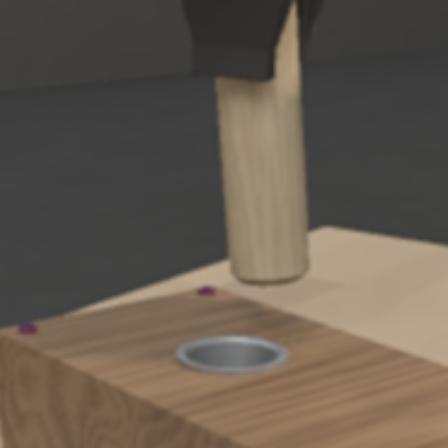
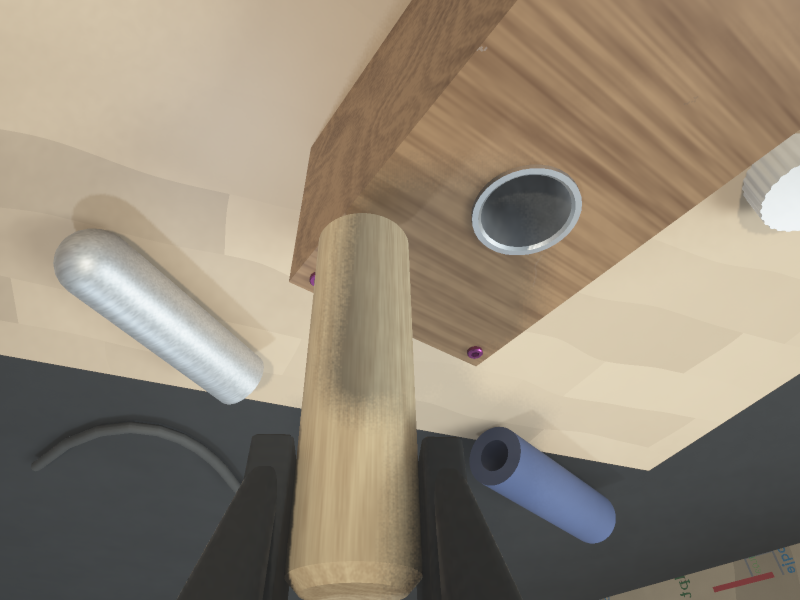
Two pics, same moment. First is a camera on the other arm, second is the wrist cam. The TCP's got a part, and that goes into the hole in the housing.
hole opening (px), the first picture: (232, 352)
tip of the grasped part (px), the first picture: (270, 278)
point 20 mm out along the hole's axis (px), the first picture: (232, 263)
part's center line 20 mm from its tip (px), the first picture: (265, 195)
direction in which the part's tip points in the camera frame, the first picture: [0.08, 0.95, 0.30]
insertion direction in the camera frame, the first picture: [0.01, 0.95, 0.32]
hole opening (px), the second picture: (526, 214)
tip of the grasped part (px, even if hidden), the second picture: (363, 240)
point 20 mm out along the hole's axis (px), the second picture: (545, 278)
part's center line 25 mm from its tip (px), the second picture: (361, 336)
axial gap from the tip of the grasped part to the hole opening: 7.2 mm
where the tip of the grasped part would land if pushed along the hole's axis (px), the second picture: (364, 218)
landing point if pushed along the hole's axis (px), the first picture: (270, 307)
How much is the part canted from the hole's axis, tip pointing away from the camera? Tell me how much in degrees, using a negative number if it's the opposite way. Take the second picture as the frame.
-4
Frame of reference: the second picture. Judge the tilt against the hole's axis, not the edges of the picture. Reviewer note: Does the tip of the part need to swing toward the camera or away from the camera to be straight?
The tip needs to swing 4° away from the camera.
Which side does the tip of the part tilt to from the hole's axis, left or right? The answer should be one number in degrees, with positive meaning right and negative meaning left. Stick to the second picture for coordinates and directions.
1
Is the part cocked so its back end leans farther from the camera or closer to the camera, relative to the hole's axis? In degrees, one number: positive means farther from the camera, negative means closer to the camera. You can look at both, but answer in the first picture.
1
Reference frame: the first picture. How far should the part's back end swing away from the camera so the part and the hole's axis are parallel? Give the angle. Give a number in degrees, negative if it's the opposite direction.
-1
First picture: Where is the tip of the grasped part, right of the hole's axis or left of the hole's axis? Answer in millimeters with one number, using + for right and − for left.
8.5
